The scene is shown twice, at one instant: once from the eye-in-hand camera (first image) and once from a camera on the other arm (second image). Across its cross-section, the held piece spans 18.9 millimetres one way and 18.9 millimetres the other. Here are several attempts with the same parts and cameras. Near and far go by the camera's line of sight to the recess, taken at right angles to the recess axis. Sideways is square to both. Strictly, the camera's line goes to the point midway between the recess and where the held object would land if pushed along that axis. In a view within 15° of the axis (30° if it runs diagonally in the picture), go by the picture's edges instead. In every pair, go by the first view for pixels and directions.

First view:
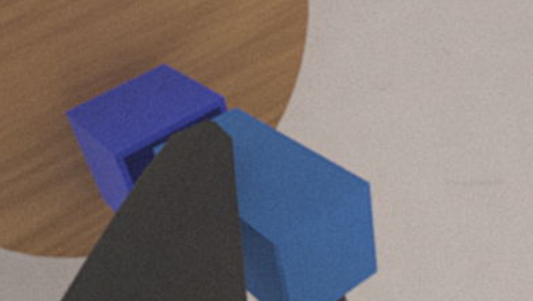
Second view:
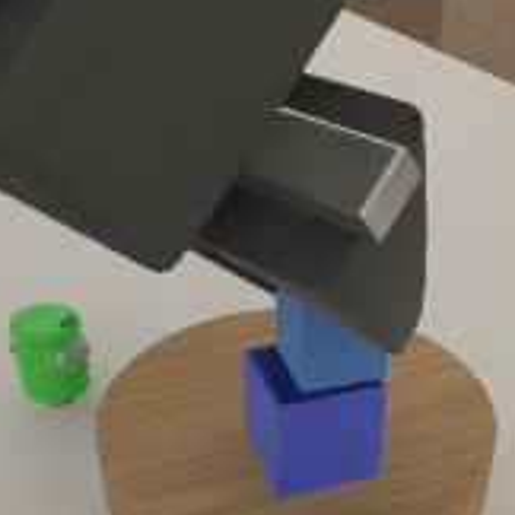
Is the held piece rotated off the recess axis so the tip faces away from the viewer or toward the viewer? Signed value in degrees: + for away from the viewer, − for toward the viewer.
0
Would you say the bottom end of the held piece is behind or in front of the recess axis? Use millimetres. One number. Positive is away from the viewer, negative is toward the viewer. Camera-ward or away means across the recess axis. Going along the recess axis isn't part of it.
1.8
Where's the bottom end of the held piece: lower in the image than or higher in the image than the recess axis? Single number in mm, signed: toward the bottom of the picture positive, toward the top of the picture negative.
-3.6
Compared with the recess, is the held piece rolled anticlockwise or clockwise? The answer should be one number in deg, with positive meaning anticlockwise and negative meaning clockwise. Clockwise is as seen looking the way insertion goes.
-2
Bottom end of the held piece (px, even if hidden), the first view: (205, 166)
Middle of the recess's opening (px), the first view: (188, 176)
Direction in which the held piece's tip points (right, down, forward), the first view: [-0.57, -0.38, 0.73]
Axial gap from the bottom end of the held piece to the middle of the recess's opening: 0.1 mm

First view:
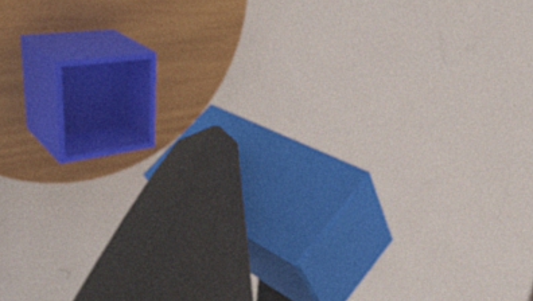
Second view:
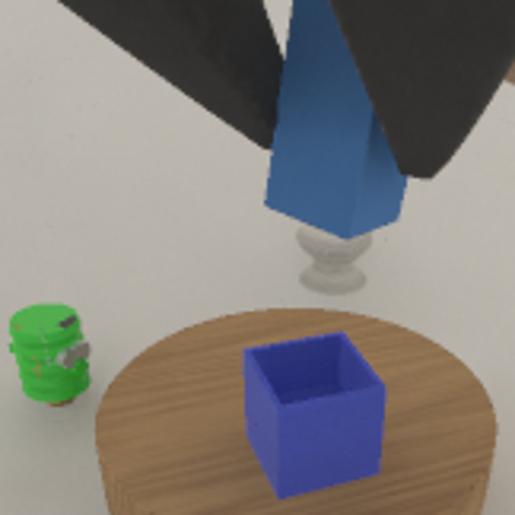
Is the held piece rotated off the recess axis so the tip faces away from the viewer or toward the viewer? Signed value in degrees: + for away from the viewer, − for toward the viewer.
-7
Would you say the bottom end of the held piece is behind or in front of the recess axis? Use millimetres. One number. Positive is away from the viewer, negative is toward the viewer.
3.0
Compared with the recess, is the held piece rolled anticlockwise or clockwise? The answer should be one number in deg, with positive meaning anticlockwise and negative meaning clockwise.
34
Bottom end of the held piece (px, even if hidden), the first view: (196, 168)
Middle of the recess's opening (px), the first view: (108, 107)
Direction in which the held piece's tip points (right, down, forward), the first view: [-0.69, -0.34, 0.64]
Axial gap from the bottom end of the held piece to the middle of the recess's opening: 35.6 mm

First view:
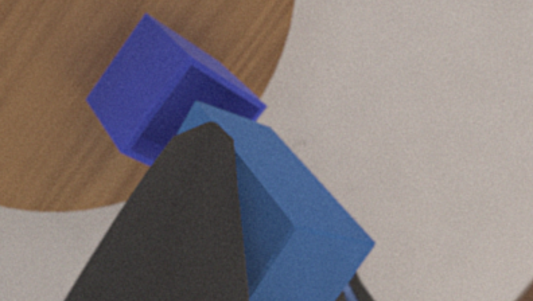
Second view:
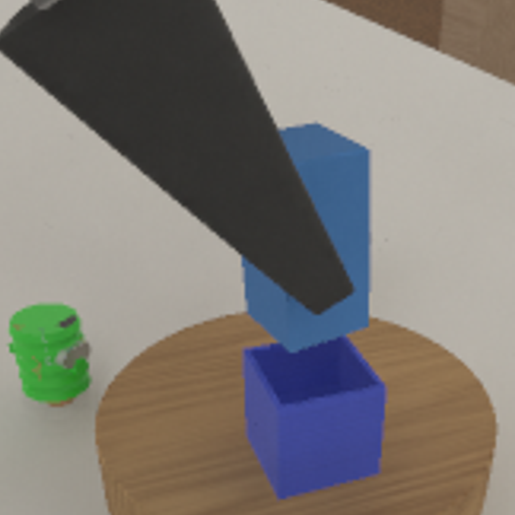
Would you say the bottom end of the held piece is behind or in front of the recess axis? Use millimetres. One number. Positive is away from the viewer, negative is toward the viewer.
-1.8
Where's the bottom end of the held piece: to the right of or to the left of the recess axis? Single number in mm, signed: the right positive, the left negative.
-1.2
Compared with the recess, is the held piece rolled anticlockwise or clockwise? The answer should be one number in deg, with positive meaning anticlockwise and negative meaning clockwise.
10
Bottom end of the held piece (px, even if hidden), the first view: (210, 152)
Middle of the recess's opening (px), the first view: (197, 128)
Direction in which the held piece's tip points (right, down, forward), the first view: [-0.44, -0.55, 0.71]
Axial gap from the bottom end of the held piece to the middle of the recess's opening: 10.6 mm

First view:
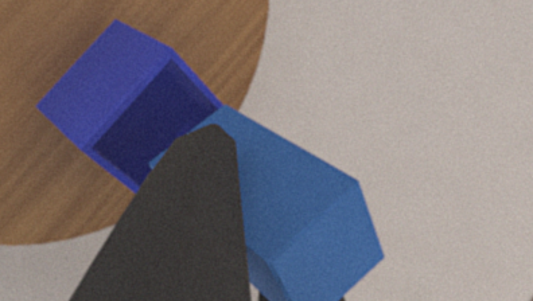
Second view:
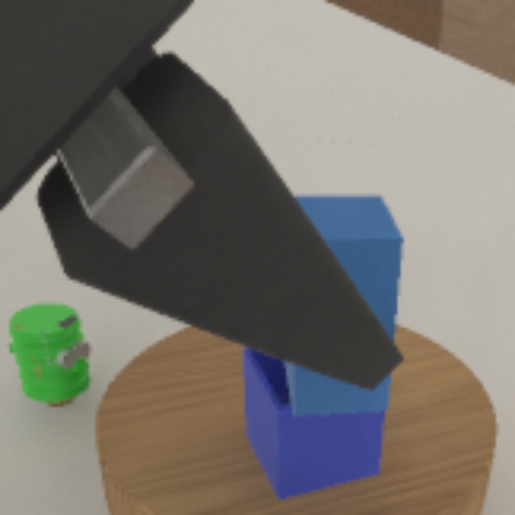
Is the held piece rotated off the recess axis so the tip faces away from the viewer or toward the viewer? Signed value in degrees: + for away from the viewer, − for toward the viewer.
0
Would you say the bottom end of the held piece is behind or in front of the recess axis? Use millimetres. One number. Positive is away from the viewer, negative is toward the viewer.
10.6
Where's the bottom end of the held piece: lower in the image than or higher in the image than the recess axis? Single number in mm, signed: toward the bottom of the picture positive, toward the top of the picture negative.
0.3
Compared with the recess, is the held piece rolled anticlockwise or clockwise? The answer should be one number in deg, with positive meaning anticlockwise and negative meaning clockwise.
-14
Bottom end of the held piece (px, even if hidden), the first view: (205, 166)
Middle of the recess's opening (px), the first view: (167, 136)
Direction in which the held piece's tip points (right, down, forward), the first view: [-0.57, -0.38, 0.73]
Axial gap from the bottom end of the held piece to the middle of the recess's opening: 1.5 mm

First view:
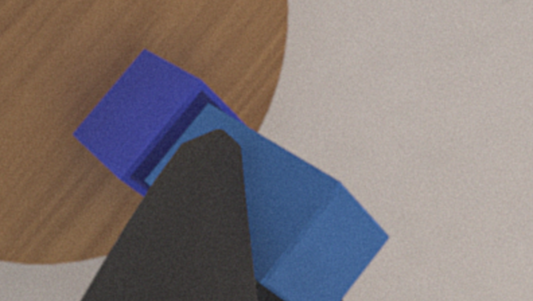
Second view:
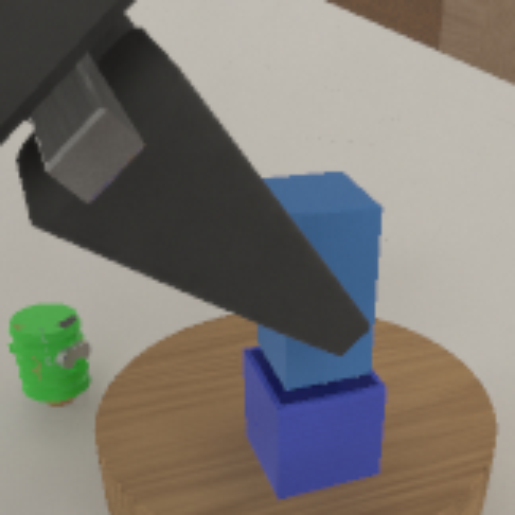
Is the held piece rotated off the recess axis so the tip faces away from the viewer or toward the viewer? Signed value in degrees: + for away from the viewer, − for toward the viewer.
0
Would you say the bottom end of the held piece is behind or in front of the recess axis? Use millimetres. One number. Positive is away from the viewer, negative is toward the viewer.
0.0
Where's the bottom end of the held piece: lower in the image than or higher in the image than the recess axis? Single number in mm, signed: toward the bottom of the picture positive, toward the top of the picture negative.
0.0
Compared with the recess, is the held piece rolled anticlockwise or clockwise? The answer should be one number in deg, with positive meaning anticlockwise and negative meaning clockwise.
0
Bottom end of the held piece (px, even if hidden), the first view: (204, 165)
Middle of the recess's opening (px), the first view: (199, 162)
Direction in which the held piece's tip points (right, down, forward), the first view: [-0.57, -0.38, 0.73]
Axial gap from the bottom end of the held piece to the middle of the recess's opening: 2.0 mm

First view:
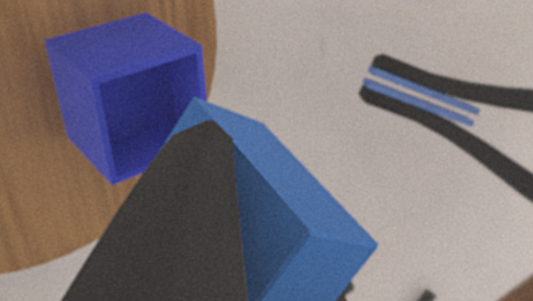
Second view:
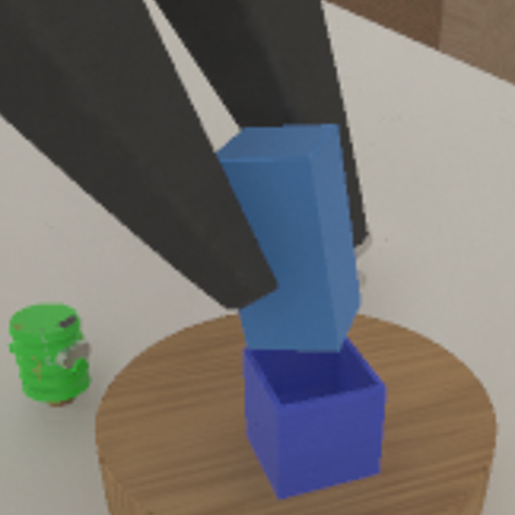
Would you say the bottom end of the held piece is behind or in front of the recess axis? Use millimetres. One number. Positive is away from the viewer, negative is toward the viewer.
4.2
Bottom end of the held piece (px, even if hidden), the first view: (203, 147)
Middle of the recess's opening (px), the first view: (156, 115)
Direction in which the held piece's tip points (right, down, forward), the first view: [-0.50, -0.58, 0.64]
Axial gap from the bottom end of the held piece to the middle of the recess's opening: 12.6 mm
